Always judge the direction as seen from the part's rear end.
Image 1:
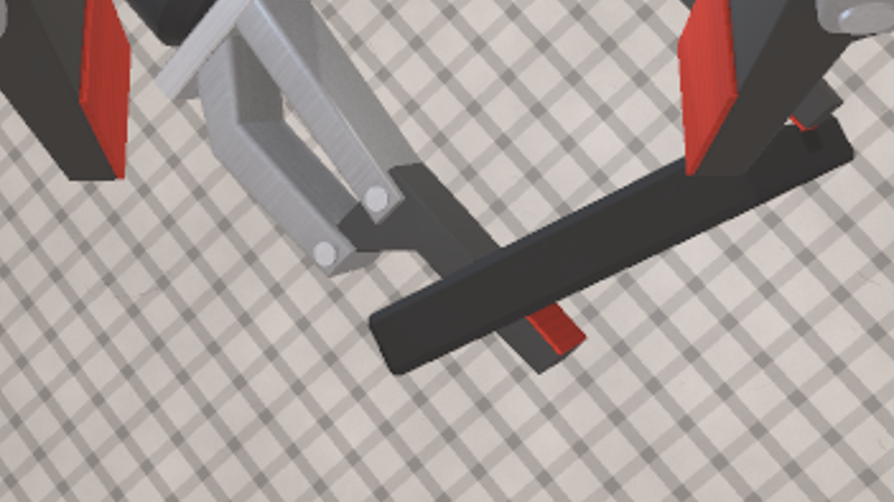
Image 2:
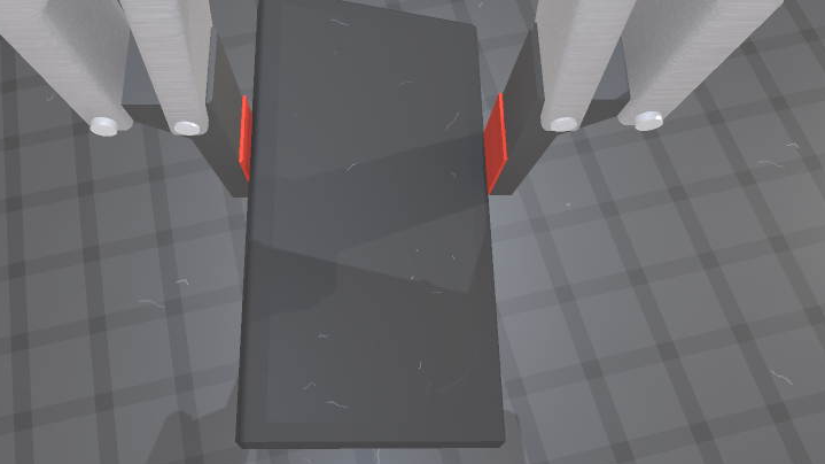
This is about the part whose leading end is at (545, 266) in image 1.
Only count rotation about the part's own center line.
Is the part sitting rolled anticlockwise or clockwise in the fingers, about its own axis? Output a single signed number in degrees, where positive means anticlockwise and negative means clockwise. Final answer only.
+17
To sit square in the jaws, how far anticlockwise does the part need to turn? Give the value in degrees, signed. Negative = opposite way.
-17
